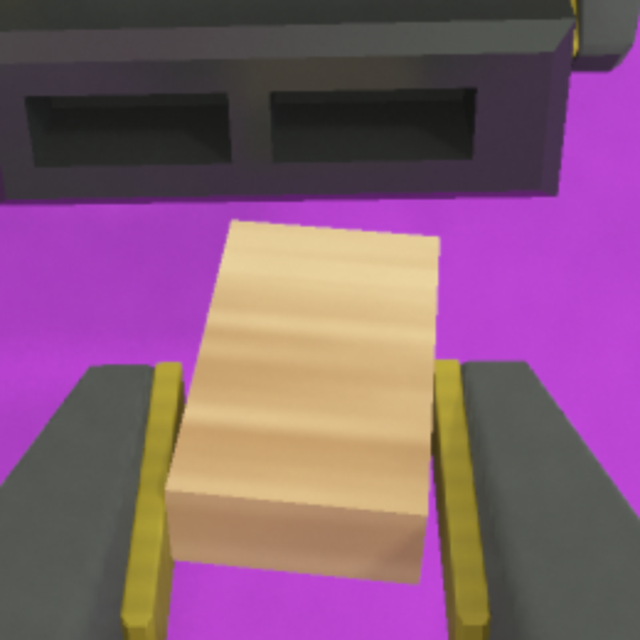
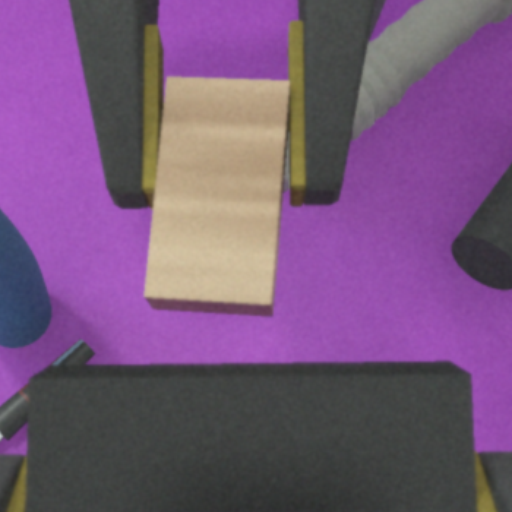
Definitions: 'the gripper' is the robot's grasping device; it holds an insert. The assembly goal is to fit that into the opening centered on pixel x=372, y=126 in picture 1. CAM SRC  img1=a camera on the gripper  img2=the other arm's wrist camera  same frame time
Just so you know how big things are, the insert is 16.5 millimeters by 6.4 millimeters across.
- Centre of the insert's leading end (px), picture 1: (333, 261)
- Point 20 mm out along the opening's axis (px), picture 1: (381, 267)
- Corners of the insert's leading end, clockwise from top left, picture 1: (231, 220), (439, 237), (432, 301), (231, 284)
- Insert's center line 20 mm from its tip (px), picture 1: (309, 428)
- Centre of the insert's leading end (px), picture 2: (209, 307)
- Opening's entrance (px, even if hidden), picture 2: (178, 373)
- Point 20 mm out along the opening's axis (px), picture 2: (179, 217)
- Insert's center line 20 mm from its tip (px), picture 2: (223, 163)
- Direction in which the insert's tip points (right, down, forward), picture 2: [-0.09, 0.99, -0.13]
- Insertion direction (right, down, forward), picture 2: [0.00, 0.99, -0.14]
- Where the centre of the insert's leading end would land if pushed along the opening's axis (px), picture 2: (209, 382)
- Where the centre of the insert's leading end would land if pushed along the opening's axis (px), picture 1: (332, 193)
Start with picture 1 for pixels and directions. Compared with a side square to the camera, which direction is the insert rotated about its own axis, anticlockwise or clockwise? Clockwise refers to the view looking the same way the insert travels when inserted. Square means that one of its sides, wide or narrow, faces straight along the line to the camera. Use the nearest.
Anticlockwise
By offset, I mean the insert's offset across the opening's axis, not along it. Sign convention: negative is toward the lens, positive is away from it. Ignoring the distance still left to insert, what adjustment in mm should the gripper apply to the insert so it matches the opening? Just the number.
-6
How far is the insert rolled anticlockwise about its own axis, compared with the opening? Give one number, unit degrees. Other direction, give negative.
-3
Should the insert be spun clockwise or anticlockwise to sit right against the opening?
anticlockwise
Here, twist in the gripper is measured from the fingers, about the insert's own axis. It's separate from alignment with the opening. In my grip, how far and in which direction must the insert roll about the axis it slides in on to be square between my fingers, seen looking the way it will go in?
3° counterclockwise
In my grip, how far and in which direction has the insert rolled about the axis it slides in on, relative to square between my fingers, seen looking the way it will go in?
3° clockwise
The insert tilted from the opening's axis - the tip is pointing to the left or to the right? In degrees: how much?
5 degrees right
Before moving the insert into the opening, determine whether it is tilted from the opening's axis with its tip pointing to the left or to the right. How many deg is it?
5 degrees right
